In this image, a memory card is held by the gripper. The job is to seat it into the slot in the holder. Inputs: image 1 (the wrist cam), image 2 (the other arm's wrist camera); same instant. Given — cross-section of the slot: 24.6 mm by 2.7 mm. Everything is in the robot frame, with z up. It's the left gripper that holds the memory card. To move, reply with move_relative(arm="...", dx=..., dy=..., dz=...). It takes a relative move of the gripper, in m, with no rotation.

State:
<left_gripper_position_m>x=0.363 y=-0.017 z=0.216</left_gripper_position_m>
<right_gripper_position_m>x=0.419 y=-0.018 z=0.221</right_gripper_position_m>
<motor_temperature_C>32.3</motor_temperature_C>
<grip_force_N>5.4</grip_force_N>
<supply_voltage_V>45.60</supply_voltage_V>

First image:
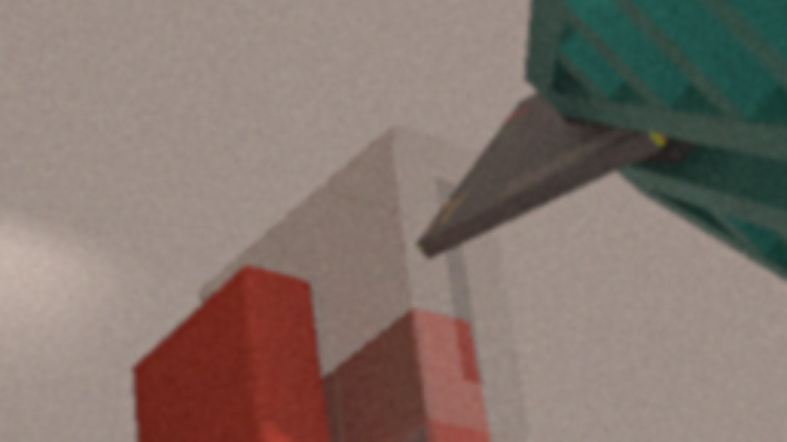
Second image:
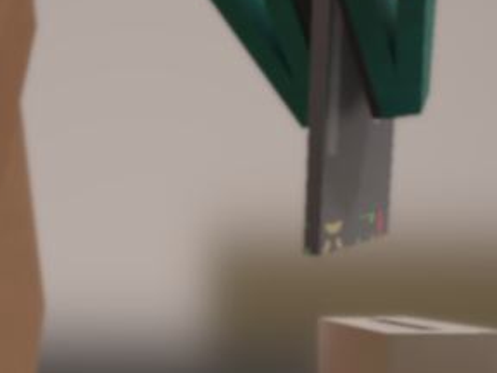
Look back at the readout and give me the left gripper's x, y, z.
x=0.363 y=-0.017 z=0.216
